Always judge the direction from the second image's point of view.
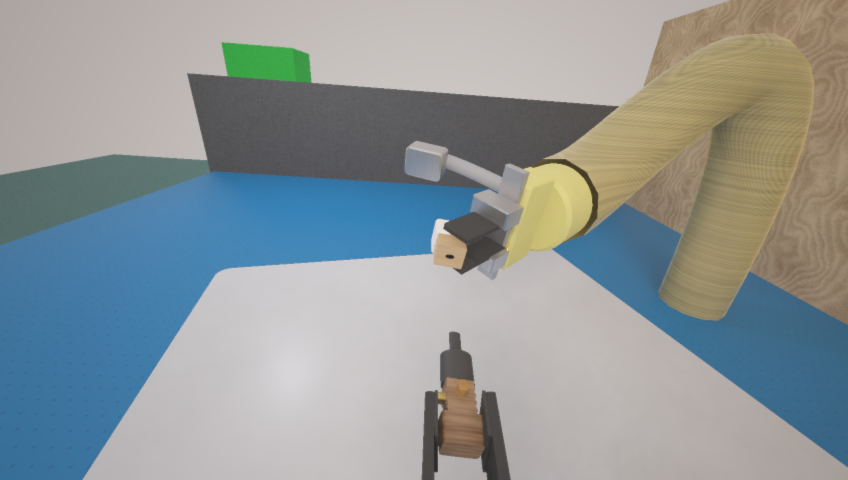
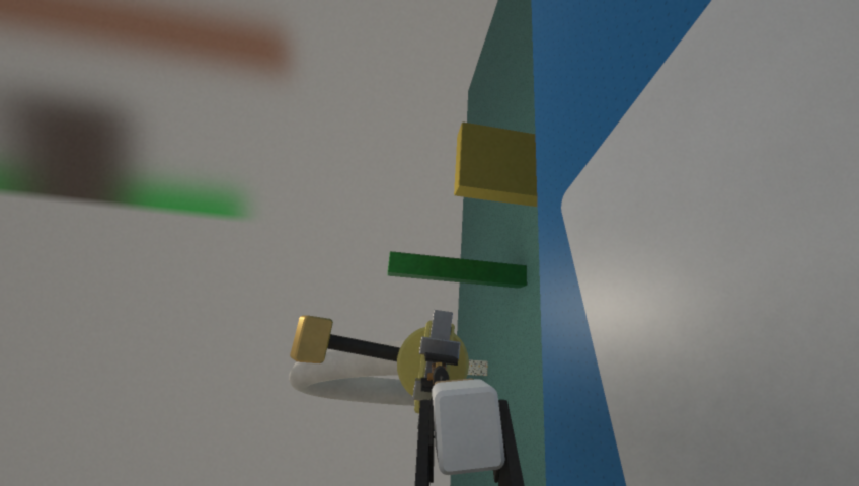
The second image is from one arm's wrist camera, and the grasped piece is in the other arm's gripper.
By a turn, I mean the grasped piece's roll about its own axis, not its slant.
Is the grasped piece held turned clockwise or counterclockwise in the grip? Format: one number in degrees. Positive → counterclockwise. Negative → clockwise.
12
